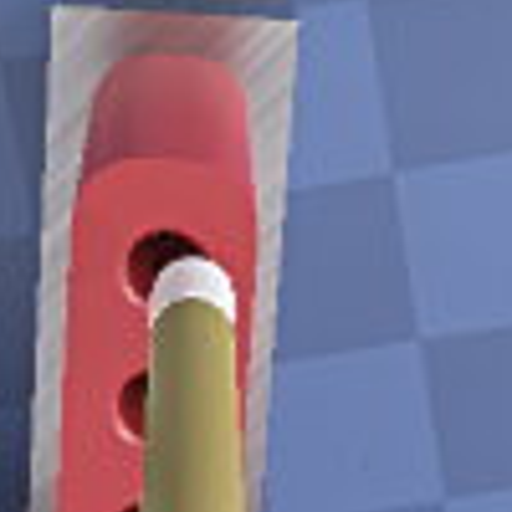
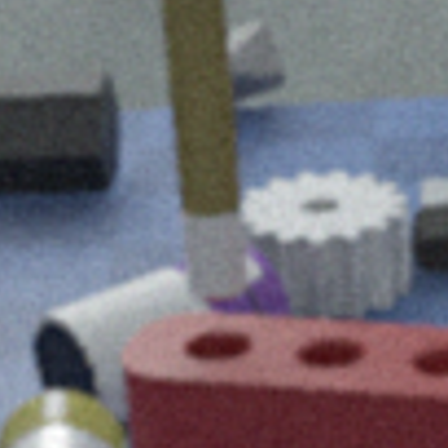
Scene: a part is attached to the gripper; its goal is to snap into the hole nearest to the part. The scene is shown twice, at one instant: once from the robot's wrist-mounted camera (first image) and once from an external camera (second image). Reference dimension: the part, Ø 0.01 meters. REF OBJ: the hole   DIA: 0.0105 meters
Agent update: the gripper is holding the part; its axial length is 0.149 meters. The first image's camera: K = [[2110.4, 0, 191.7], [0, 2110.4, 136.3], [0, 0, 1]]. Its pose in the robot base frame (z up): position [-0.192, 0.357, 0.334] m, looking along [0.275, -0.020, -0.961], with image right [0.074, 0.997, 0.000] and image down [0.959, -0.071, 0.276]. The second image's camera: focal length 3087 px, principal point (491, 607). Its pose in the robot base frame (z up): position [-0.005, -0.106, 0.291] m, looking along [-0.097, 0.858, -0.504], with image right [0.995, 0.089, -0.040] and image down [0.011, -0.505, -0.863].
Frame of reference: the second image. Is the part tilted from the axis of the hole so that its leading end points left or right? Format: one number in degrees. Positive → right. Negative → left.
0.0
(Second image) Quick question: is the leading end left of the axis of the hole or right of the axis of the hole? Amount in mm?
1.0 mm right
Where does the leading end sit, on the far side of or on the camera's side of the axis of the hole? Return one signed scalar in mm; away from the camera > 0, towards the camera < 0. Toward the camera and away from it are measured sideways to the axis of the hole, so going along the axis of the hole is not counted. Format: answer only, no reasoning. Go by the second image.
+3.4
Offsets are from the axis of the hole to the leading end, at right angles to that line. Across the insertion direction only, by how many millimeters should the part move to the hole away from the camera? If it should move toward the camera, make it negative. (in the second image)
-3.4 mm
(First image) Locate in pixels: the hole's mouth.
(164, 271)
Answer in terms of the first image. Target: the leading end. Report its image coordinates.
(192, 293)
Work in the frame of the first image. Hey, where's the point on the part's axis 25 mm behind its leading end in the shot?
(192, 368)
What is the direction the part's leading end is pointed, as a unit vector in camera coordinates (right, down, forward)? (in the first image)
[0.00, -0.28, 0.96]
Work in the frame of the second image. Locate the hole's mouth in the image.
(217, 345)
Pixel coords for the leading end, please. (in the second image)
(219, 290)
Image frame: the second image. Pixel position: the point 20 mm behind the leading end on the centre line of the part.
(208, 175)
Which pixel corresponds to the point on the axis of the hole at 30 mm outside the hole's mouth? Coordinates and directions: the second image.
(201, 173)
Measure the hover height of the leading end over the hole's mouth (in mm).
8.2
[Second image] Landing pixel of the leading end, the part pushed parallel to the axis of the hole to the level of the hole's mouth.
(223, 336)
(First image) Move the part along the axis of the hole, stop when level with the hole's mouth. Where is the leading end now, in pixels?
(192, 271)
